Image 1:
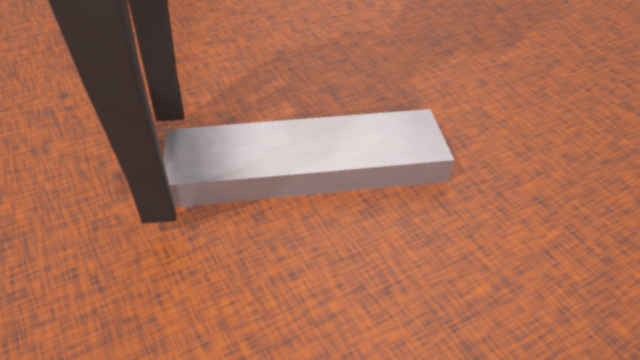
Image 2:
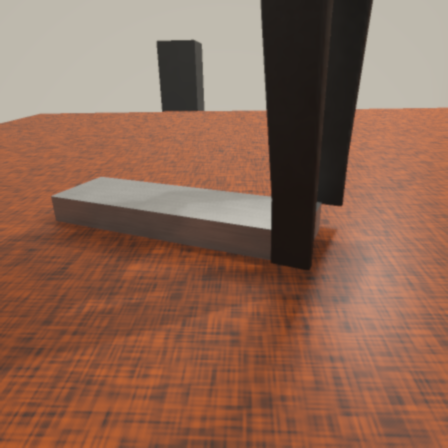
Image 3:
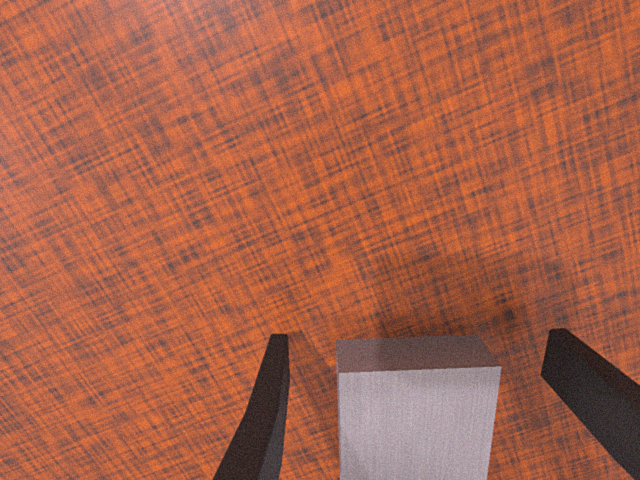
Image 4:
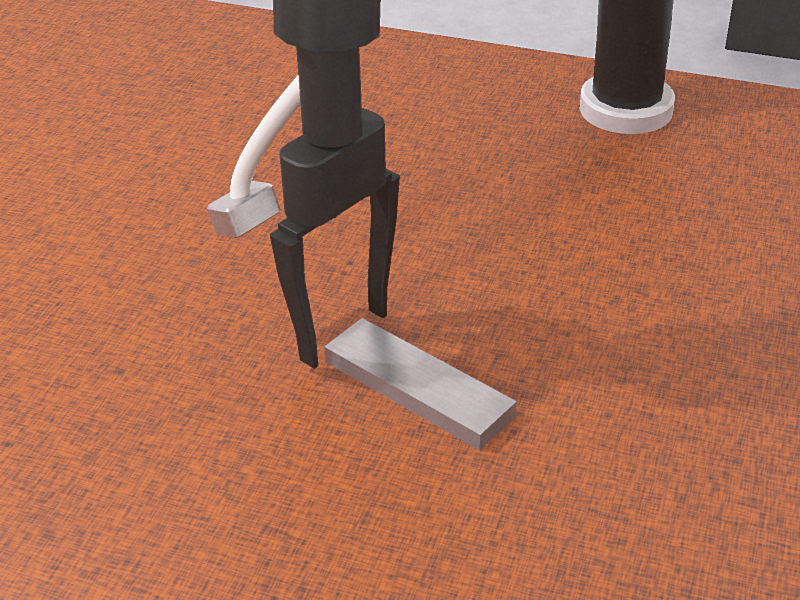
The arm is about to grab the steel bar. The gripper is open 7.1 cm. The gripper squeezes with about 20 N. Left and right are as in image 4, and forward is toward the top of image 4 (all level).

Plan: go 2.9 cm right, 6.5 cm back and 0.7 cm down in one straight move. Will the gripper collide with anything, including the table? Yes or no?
Yes
